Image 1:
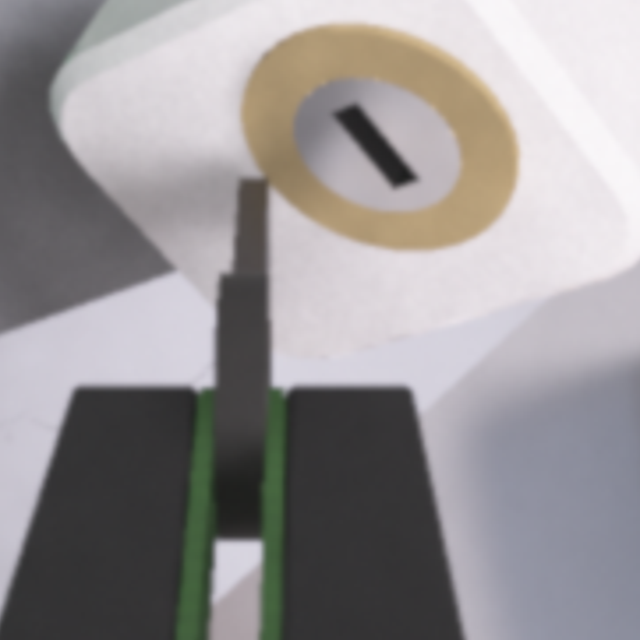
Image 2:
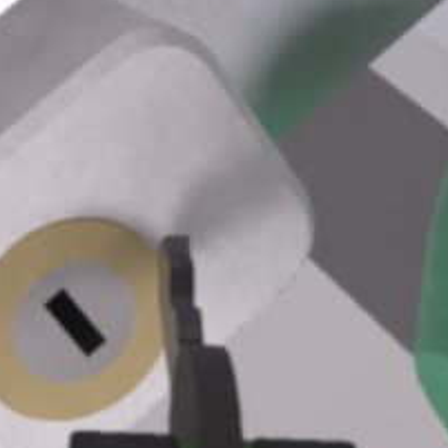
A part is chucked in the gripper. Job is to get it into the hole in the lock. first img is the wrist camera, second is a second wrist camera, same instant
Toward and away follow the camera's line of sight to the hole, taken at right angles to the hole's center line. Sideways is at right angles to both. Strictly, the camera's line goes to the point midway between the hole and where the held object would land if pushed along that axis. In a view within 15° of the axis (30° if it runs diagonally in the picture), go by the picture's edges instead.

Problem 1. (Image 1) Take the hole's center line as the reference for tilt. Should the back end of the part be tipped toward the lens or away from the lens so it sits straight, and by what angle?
Away from the lens, 21°

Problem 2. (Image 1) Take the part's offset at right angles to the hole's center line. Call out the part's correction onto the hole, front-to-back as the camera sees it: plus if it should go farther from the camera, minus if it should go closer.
-11.5 mm

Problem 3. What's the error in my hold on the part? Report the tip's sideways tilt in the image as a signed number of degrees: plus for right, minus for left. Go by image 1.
-12°

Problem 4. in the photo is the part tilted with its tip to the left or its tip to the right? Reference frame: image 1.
left

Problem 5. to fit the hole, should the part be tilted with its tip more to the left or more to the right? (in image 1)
right

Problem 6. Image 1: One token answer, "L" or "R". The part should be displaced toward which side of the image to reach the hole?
R

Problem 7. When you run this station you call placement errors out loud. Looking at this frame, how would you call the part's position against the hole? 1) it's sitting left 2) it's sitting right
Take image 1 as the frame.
1

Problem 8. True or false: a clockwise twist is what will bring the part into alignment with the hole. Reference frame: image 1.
False
